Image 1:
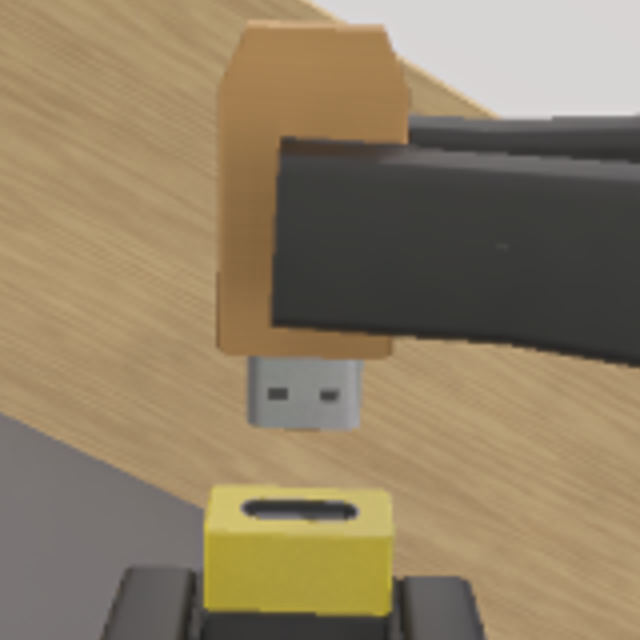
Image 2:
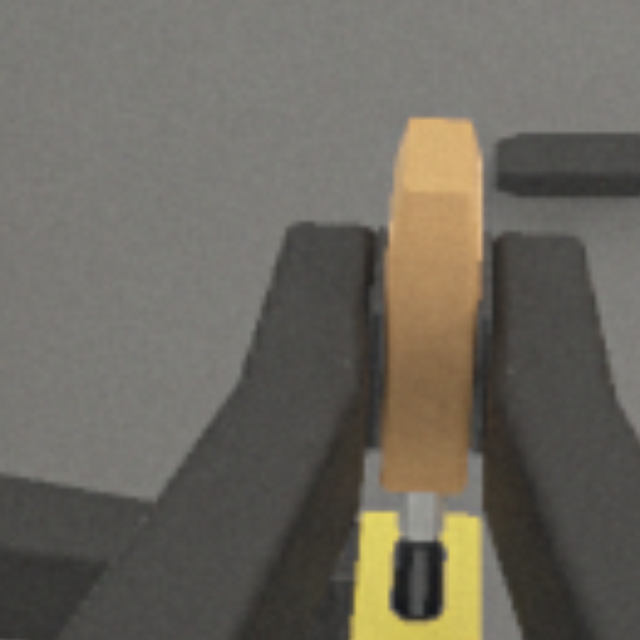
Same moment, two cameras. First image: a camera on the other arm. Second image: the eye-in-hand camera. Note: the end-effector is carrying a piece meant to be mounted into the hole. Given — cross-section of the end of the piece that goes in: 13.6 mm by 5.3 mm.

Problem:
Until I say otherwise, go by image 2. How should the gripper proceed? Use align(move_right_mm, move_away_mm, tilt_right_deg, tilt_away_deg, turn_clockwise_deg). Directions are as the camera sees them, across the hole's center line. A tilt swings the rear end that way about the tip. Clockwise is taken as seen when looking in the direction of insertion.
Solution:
align(0.0, 0.0, 0, 0, 0)
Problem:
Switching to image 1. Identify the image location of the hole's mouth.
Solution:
[299, 509]
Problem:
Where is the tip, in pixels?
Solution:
[302, 422]
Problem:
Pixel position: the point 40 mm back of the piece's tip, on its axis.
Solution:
[314, 72]
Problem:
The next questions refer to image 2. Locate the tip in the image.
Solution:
[422, 501]
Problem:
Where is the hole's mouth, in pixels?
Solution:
[418, 577]
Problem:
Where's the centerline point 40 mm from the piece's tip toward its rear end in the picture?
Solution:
[437, 196]
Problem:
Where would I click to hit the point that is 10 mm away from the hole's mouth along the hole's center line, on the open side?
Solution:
[421, 510]
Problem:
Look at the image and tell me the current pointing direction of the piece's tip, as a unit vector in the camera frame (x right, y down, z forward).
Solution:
[-0.04, 0.85, 0.52]
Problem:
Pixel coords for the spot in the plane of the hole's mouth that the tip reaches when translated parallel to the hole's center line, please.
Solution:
[418, 577]
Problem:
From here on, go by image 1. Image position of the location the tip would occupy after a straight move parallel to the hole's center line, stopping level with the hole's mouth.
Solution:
[299, 509]
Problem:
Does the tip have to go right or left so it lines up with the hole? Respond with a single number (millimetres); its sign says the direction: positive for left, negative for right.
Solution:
0.0
